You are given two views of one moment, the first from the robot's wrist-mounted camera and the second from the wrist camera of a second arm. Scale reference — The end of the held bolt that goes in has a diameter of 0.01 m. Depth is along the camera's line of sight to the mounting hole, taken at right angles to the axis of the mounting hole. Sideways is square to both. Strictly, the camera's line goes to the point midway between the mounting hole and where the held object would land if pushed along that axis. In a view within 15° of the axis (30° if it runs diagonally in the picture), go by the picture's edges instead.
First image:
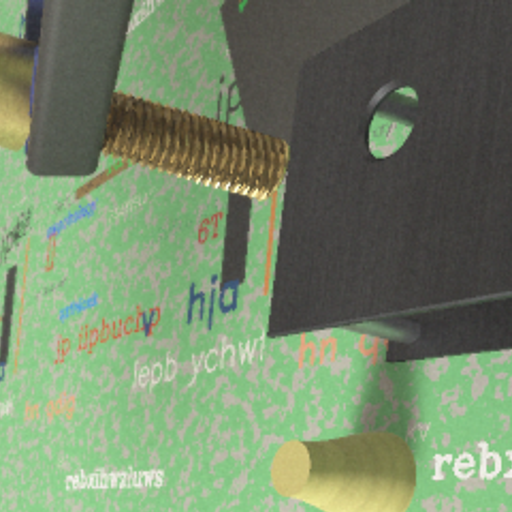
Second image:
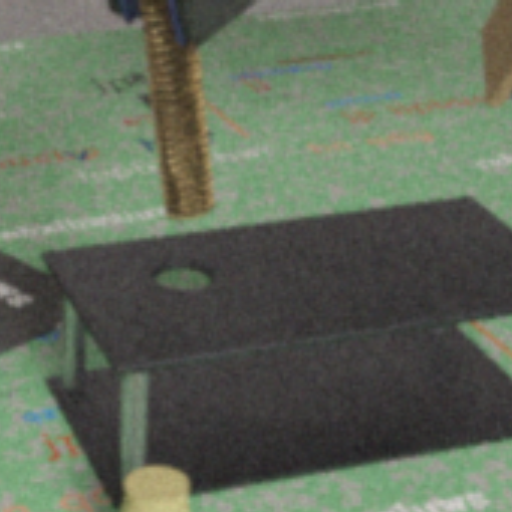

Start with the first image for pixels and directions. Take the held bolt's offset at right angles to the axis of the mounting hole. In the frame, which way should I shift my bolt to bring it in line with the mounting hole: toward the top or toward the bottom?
top

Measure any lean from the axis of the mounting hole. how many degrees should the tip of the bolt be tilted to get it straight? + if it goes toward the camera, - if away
-9°

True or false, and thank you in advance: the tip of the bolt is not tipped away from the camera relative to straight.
True
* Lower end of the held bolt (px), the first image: (273, 171)
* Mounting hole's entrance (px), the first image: (386, 121)
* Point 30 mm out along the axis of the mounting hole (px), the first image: (235, 73)
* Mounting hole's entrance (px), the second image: (183, 274)
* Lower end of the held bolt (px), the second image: (189, 210)
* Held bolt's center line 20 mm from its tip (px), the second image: (177, 99)
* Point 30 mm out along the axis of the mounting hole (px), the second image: (191, 121)
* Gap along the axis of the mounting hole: 18.0 mm
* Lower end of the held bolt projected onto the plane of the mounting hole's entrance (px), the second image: (184, 301)
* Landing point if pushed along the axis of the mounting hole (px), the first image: (361, 195)

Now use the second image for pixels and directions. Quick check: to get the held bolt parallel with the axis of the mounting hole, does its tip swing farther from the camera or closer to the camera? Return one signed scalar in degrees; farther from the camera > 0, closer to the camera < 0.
1
